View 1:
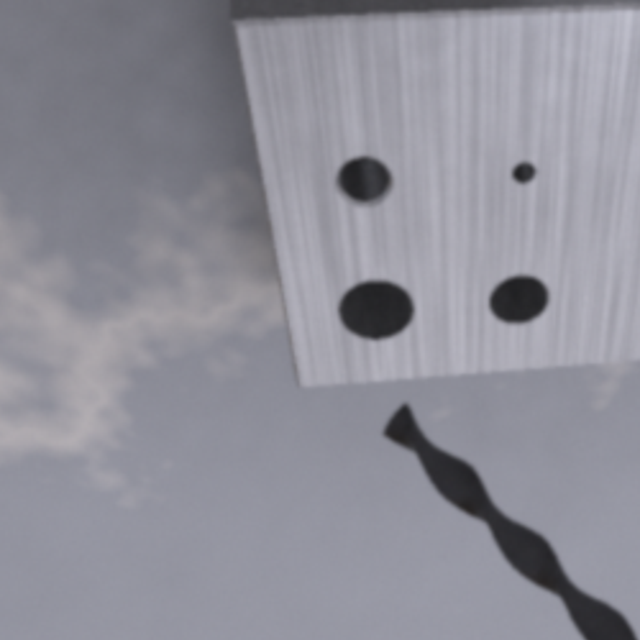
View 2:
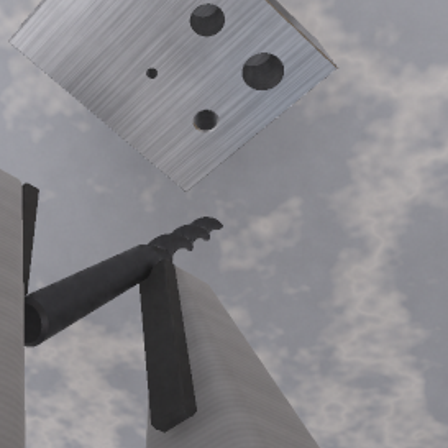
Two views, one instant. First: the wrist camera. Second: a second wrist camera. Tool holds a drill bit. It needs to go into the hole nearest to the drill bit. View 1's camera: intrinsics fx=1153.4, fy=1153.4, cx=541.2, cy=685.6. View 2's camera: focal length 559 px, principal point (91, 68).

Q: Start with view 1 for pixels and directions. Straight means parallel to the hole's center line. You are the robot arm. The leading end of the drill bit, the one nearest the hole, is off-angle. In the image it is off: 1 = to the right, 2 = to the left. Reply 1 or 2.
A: 2

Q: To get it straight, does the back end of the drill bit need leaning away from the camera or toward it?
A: Toward the camera

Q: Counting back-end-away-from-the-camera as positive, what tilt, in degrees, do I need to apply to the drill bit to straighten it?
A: -9 degrees

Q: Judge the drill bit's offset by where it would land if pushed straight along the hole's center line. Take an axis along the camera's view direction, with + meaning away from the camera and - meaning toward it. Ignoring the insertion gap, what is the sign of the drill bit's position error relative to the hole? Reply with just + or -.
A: -

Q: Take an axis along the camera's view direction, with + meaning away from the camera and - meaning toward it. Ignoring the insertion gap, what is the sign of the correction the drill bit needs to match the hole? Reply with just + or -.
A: +

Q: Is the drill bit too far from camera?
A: No
